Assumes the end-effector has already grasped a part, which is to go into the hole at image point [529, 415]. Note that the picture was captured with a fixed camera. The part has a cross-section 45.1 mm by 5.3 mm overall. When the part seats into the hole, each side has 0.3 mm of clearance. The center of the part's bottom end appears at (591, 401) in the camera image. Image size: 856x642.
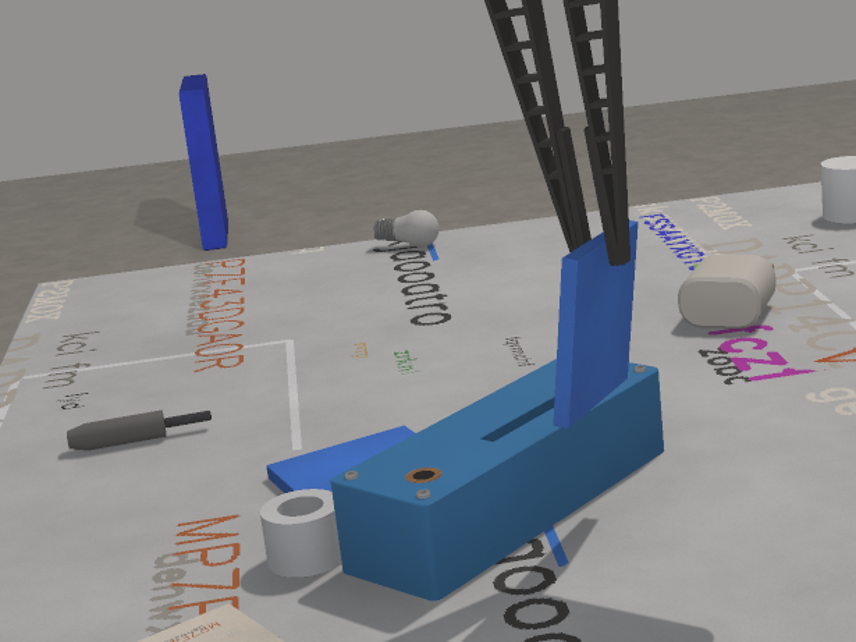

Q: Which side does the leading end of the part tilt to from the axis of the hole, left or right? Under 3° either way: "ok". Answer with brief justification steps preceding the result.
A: Leading end at (591, 401)
50 mm back along its center line: (600, 254)
If it were straight, that would be at (579, 252)
The difference has a component of 20.9 px right
At about 3.21 px/mm, that's 20.9 / 3.21 = 6.5 mm
Its upper end leans asin(6.5 / 50) = 7° that way, so its leading end points left
=> left

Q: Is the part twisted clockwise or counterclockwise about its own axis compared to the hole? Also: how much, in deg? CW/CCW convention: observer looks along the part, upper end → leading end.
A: counterclockwise, 11°

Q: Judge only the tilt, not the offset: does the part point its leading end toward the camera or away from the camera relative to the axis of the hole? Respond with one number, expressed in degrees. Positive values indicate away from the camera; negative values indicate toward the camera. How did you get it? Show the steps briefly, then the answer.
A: If it were straight, the part would be seen about 68° from end-on
It's seen about 65° from end-on
Its upper end leans 68 - 65 = 3° toward the camera, so its leading end points away from the camera
=> +3

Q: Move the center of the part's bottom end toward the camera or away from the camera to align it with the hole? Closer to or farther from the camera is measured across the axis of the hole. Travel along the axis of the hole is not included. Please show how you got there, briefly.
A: Leading end at (591, 401), hole at (529, 415)
Gap along the axis ≈ 9.0 mm
Pushed straight in, it lands at (593, 427)
Its miss has a component of 18.0 px toward the camera
Scale that way ≈ 1.16 px/mm
Offset = 18.0 / 1.16 = 15.5 mm
=> away
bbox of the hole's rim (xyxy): [479, 390, 577, 441]
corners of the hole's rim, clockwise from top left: (479, 438), (564, 390), (577, 393), (493, 441)
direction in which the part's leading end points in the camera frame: [-0.05, 0.94, 0.34]
